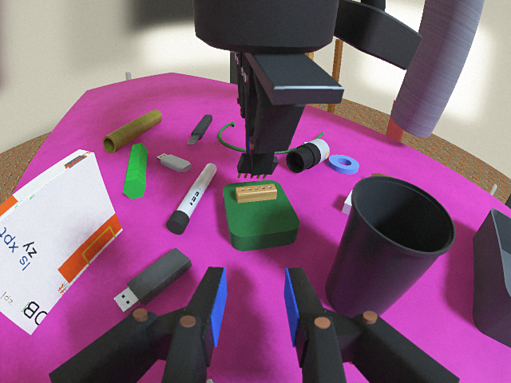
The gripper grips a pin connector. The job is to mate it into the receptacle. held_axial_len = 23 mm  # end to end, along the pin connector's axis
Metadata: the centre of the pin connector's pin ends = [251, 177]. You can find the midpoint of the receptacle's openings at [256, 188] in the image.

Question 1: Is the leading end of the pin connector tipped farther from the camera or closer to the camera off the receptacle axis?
farther
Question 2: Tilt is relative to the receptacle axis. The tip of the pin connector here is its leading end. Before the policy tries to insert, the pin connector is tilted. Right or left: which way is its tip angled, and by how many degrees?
Left, 16 degrees
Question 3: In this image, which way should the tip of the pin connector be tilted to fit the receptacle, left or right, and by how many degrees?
Right, 16 degrees
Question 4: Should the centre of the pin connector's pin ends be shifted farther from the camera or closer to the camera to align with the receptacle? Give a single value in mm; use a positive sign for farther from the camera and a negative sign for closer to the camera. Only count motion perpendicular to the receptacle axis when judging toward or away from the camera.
-9.5
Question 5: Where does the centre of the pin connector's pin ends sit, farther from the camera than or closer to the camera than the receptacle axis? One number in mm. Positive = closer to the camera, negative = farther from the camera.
-9.5
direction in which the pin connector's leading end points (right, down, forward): [-0.31, 0.57, 0.76]
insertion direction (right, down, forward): [-0.03, 0.82, 0.58]
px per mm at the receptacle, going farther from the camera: 0.8
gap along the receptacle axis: 3.6 mm
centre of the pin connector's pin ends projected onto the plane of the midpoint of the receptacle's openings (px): [251, 181]
